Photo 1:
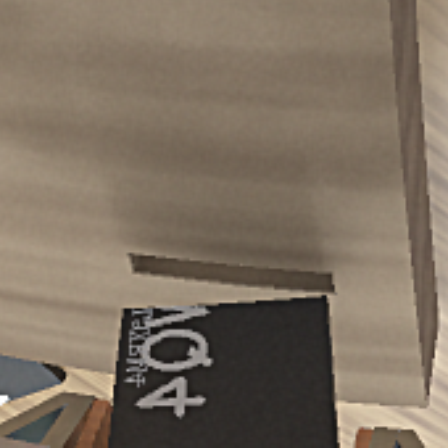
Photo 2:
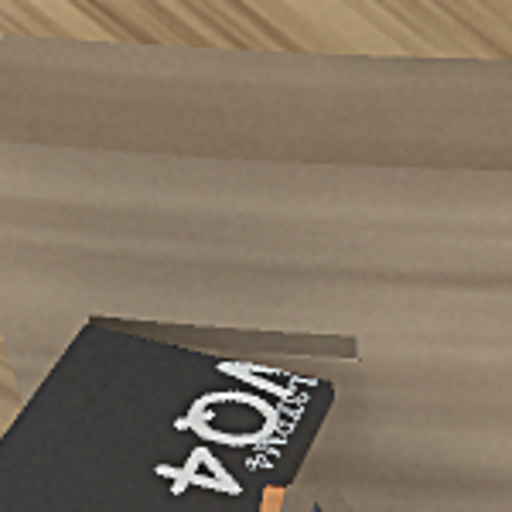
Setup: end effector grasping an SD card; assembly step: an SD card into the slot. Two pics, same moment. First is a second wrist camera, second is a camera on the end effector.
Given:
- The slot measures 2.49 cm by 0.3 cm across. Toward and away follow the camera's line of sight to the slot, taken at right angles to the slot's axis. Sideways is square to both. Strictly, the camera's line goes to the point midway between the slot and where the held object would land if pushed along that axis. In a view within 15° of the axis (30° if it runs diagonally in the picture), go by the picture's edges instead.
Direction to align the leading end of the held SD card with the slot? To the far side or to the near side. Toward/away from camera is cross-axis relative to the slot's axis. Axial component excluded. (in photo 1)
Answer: near side
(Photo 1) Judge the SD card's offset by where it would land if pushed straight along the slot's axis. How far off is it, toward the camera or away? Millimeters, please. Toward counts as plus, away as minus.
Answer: -1.3 mm
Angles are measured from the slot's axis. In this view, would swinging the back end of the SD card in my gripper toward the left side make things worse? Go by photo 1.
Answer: No
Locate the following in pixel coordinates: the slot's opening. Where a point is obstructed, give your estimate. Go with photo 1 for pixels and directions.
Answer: x=229, y=274
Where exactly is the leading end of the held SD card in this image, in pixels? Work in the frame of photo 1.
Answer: x=225, y=308
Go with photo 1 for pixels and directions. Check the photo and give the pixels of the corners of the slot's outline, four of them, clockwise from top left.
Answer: x=128, y=254, x=331, y=274, x=334, y=293, x=134, y=272
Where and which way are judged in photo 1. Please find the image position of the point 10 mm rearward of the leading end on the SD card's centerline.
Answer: x=223, y=374
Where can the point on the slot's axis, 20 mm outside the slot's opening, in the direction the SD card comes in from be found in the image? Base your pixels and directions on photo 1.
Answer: x=184, y=402
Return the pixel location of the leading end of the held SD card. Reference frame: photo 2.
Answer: x=207, y=360
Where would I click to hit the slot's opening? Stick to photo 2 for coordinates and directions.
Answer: x=220, y=339
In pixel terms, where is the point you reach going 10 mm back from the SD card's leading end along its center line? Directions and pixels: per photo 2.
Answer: x=160, y=436
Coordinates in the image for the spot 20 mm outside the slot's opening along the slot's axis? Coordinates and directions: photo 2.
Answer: x=177, y=509
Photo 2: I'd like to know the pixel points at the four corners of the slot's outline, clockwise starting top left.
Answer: x=86, y=316, x=354, y=337, x=357, y=360, x=92, y=338
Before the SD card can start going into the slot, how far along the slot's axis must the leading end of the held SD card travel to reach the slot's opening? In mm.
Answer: 4.1 mm
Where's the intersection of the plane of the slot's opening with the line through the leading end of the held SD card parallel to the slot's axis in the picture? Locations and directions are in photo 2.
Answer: x=215, y=328
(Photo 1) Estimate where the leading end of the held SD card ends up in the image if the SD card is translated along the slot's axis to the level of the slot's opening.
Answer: x=233, y=284
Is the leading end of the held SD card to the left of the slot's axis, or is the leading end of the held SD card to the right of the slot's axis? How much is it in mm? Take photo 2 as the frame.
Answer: left, 0.7 mm
